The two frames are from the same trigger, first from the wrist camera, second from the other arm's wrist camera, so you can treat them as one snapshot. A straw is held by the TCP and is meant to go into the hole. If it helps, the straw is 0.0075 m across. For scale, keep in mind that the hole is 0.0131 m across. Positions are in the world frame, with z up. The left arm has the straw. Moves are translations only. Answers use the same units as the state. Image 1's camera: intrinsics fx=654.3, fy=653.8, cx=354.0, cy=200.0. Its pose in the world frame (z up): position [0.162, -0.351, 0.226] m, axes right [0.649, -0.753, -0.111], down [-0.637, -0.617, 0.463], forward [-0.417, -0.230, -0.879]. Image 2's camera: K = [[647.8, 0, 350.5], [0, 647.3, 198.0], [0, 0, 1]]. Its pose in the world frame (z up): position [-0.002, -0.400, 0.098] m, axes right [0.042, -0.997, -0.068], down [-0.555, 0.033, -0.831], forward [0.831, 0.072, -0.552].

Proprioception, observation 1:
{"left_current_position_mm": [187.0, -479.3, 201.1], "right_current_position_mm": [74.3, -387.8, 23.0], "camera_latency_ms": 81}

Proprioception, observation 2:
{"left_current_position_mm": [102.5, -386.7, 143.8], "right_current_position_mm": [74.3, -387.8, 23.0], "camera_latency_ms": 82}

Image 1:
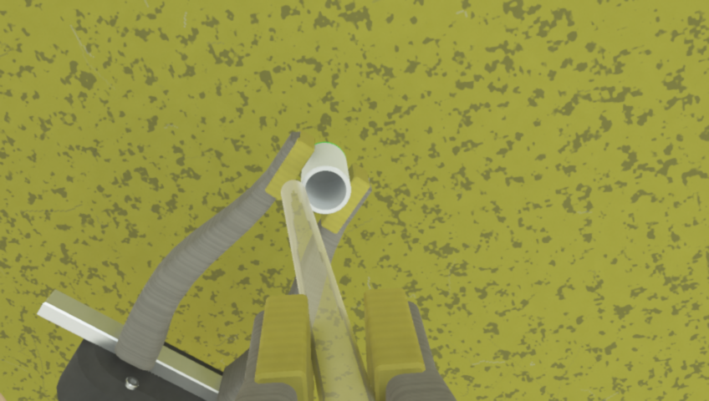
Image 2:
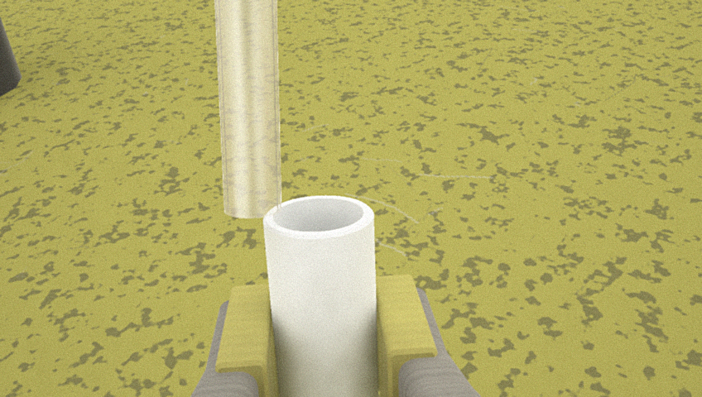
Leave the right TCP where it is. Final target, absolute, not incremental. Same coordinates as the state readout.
[74.3, -387.8, 23.0]
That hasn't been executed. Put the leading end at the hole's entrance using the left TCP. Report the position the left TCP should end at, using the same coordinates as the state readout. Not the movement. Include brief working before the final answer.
Now at [102.5, -386.7, 143.8]
Move by [5.1, -7.9, -4.5]
x: 102.5 + 5.1 = 107.6
y: -386.7 - 7.9 = -394.6
z: 143.8 - 4.5 = 139.3
Final answer: [107.6, -394.6, 139.3]
